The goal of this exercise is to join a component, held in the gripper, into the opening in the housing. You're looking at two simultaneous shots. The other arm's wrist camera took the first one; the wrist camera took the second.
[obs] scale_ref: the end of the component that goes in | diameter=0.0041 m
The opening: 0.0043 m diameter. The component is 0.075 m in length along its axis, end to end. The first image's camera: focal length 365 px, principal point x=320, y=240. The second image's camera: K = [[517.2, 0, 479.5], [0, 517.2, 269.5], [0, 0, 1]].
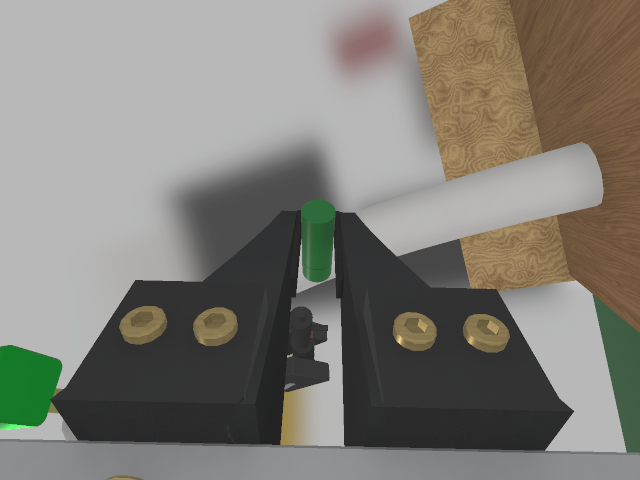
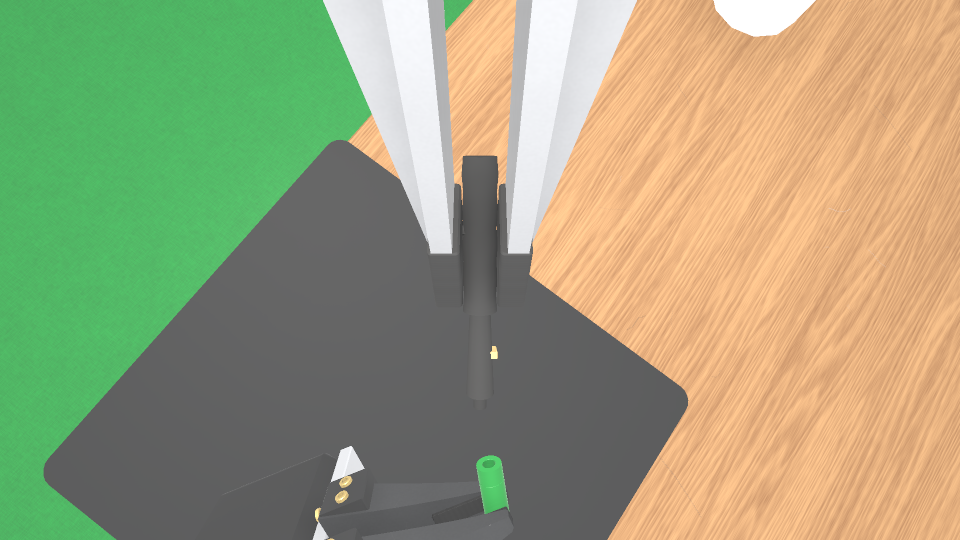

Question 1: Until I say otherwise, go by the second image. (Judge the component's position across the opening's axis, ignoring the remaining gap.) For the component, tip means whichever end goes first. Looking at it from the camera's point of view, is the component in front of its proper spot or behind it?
front
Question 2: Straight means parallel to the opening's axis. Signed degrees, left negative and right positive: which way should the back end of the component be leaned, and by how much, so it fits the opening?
-8°
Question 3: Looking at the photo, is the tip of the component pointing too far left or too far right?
It's pointing too far left.
